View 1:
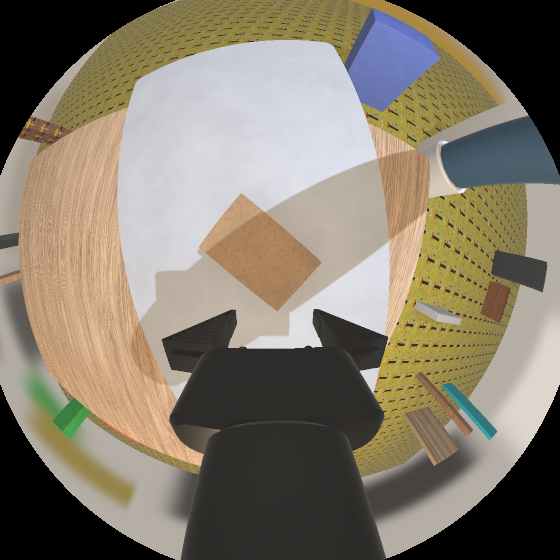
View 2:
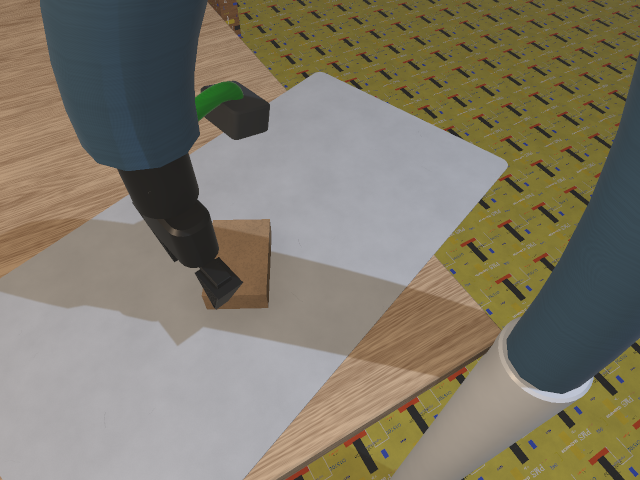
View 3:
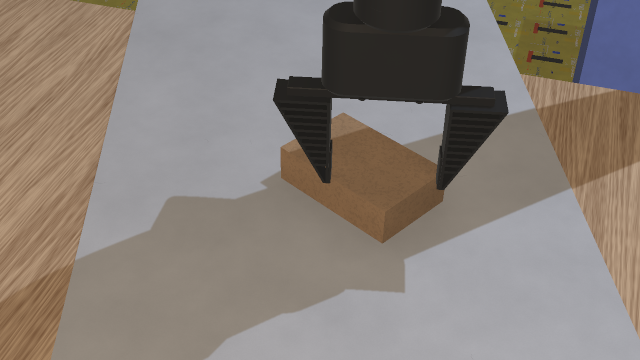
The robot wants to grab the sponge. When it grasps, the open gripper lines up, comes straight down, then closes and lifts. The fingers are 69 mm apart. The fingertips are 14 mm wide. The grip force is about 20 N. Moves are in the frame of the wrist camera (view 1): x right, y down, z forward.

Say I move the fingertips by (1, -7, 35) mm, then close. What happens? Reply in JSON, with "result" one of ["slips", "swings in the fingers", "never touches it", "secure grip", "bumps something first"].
{"result": "slips"}

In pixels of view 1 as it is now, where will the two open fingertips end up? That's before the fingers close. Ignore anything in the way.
(244, 304) and (308, 304)

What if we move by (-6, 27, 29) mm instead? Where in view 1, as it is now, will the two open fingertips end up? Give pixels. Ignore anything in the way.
(238, 335) and (302, 335)
